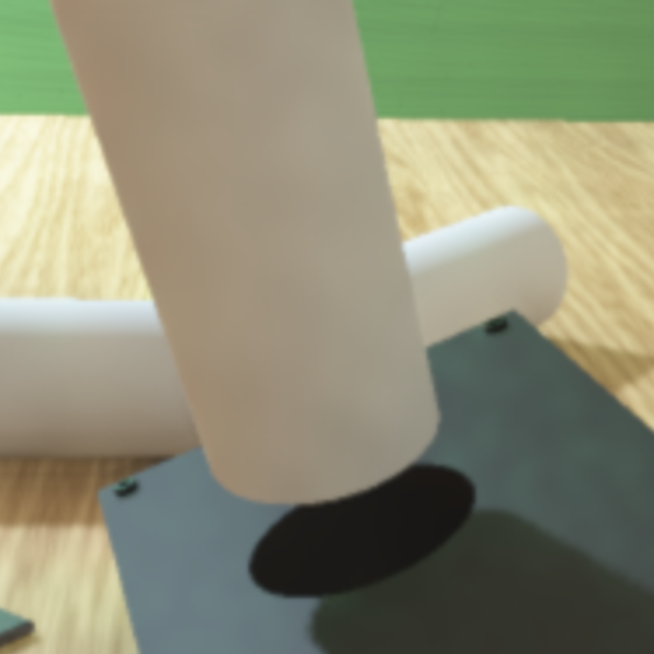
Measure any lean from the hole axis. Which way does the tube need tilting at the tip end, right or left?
Right
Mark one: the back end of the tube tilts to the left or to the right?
right
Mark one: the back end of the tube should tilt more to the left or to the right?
left
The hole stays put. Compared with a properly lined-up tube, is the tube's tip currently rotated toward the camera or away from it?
The tip is rotated 8° away from the camera.
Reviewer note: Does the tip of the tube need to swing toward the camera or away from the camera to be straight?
The tip needs to swing 8° toward the camera.
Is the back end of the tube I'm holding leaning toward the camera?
Yes.
